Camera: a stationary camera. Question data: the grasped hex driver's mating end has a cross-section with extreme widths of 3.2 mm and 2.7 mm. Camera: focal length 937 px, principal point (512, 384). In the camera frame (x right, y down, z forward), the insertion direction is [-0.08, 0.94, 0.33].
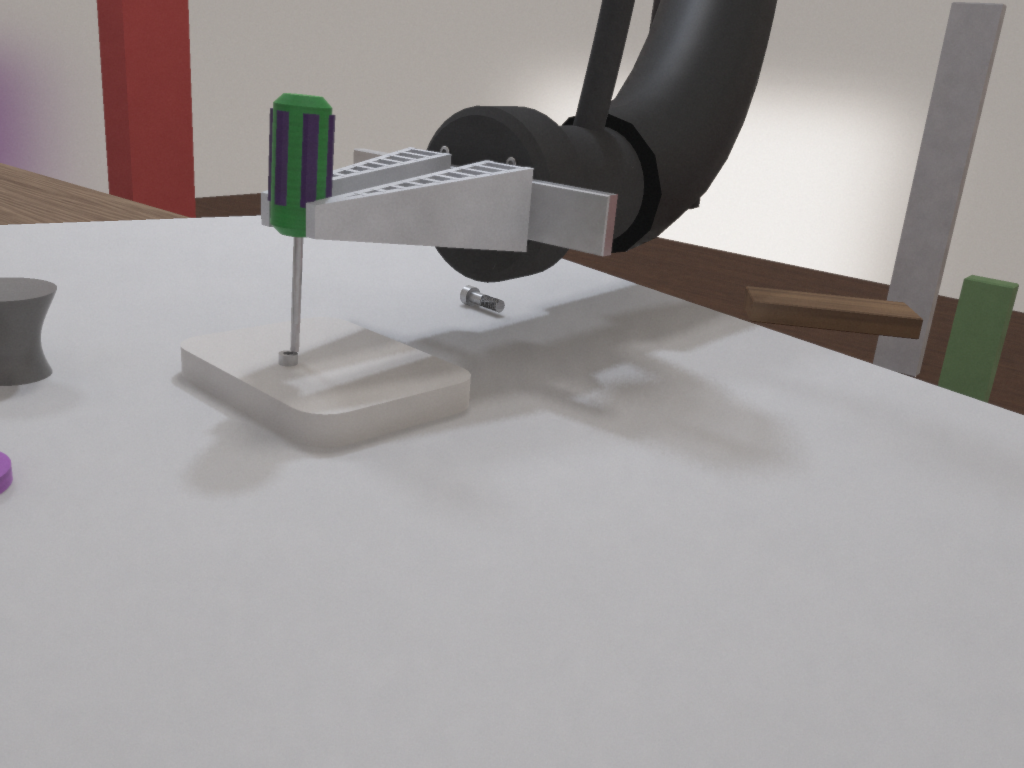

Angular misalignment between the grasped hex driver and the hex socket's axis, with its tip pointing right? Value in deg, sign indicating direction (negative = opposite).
-2
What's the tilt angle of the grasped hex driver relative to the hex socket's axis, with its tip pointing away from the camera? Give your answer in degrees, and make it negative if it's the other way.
-1
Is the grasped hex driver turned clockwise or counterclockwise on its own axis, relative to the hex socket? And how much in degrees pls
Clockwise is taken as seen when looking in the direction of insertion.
Hard to tell from this view: somewhere between 21 deg clockwise and 28 deg counterclockwise. A closer look or another angle would help.
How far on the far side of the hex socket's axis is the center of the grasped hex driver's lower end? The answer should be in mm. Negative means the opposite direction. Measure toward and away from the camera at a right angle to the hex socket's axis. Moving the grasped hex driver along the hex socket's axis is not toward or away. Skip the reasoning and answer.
2
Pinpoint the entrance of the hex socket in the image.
(288, 353)
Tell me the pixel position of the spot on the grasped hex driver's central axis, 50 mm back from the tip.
(299, 202)
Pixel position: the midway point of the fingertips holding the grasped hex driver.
(287, 215)
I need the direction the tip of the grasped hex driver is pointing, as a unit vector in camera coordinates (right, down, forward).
[-0.10, 0.95, 0.30]
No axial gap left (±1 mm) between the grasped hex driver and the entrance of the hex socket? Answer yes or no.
Yes
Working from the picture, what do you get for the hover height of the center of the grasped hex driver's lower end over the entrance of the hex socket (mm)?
0 mm
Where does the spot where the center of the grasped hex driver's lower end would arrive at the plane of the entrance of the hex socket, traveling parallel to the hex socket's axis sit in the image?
(294, 351)
